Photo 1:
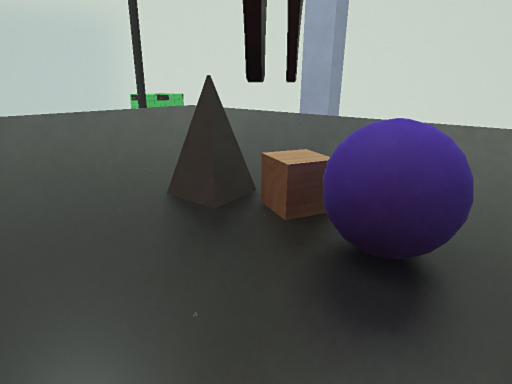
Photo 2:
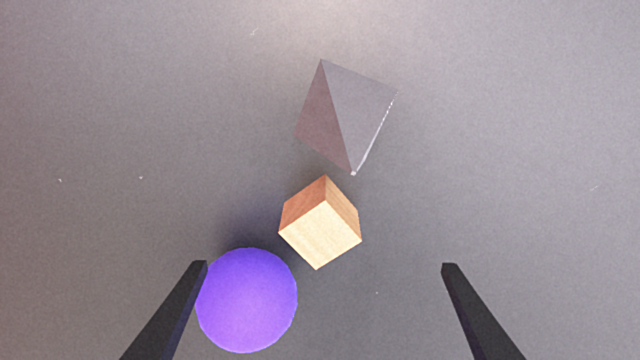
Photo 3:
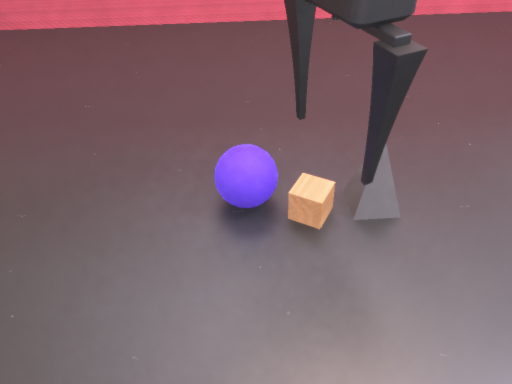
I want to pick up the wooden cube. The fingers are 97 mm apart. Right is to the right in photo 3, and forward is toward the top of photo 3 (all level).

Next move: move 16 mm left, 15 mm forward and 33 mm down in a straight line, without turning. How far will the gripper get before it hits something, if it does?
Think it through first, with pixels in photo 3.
Path of the gripper's tip: (330, 147) to (307, 168)
Height above the table: 71 mm to 38 mm
Nothing is in the way.
Answer: All the way
